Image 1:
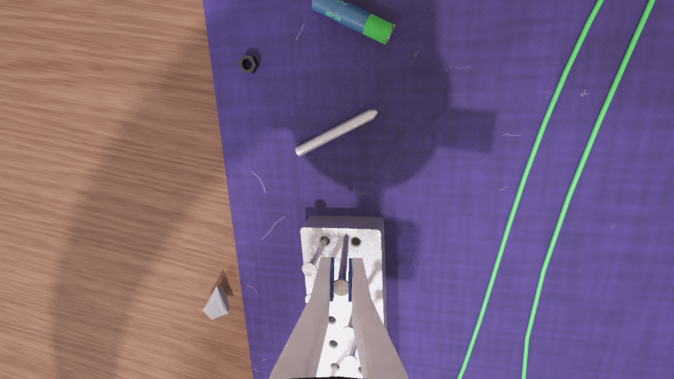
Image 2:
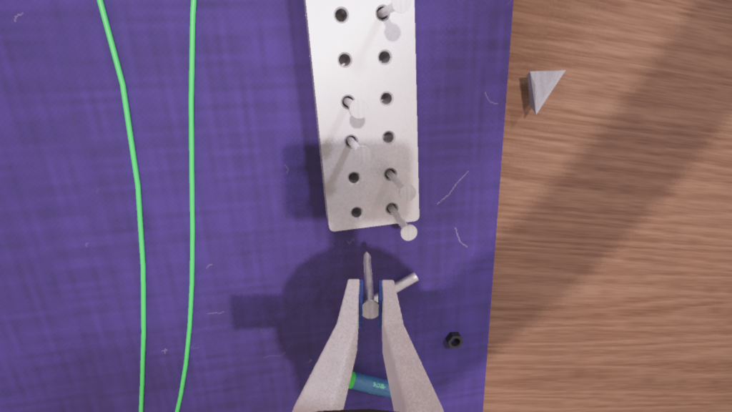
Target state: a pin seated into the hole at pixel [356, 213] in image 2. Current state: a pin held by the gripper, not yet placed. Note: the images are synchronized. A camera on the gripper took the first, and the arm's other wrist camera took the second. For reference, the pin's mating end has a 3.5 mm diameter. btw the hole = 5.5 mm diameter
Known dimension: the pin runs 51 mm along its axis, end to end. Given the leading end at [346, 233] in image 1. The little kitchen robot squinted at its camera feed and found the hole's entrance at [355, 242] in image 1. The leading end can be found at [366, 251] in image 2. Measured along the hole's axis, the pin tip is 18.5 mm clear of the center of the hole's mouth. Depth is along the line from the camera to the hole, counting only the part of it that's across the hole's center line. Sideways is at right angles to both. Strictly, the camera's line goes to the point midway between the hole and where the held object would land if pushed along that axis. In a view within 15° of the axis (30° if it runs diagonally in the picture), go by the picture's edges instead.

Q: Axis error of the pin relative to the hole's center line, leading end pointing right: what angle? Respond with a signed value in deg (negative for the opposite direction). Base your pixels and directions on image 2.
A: 8
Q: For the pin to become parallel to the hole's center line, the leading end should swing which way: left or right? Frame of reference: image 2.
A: Left
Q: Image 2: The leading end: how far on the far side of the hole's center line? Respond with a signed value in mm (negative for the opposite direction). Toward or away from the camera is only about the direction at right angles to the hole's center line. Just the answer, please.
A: 13.7
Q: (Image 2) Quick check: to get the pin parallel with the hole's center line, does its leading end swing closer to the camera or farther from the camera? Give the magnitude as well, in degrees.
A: 3° closer
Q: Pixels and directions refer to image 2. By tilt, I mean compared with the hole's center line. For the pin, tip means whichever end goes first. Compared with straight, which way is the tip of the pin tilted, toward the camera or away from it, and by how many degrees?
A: Away from the camera, 3°
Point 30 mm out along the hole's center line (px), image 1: [345, 267]
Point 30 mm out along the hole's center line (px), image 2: [366, 235]
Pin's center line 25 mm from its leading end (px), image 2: [368, 276]
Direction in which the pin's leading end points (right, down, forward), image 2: [-0.03, -0.32, 0.95]
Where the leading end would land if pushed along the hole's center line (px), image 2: [360, 237]
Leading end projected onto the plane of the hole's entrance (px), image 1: [352, 220]
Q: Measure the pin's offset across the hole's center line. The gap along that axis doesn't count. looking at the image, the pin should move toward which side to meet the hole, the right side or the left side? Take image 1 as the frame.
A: the right side
